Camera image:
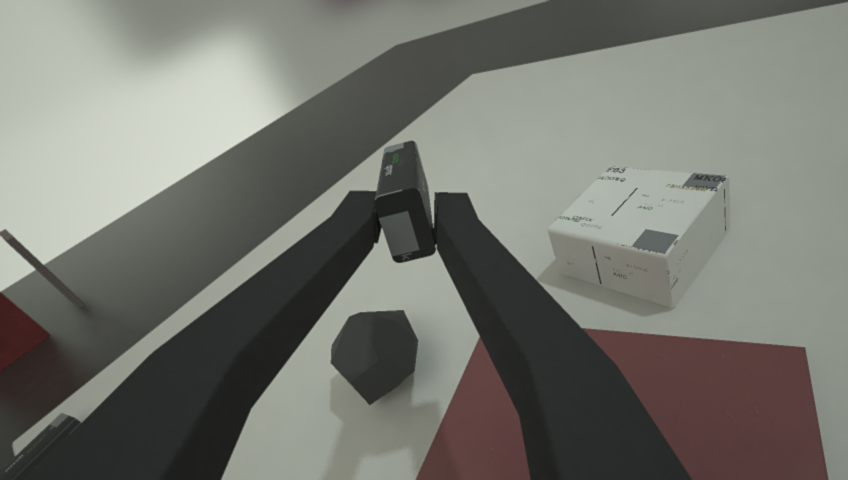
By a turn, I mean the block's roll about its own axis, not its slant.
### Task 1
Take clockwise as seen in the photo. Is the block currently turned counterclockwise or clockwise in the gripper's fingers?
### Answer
Counterclockwise

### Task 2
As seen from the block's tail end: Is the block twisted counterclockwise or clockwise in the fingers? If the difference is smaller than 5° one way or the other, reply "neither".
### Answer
Counterclockwise
